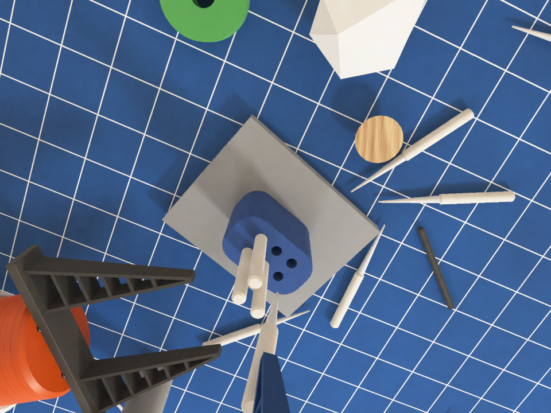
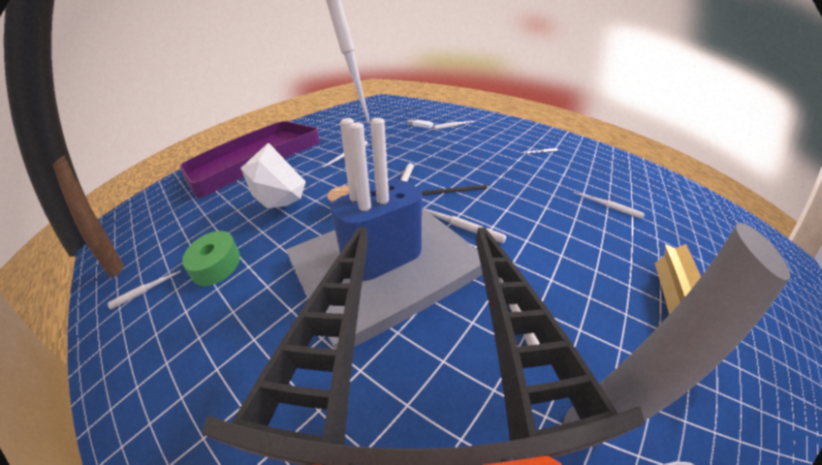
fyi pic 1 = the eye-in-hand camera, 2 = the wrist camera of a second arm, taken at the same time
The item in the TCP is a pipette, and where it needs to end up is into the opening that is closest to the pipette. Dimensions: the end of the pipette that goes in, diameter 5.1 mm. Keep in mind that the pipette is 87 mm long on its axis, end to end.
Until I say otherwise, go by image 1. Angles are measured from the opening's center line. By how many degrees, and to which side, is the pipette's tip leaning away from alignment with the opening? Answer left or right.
3 degrees, right
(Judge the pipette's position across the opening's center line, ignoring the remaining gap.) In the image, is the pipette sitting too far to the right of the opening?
Yes
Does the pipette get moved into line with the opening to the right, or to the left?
left
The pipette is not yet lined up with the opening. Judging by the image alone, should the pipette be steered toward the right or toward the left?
Toward the left
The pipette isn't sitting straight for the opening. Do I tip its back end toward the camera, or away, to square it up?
Away
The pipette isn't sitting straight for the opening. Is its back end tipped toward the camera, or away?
Toward
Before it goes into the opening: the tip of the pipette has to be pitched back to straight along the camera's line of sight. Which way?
Toward the lens
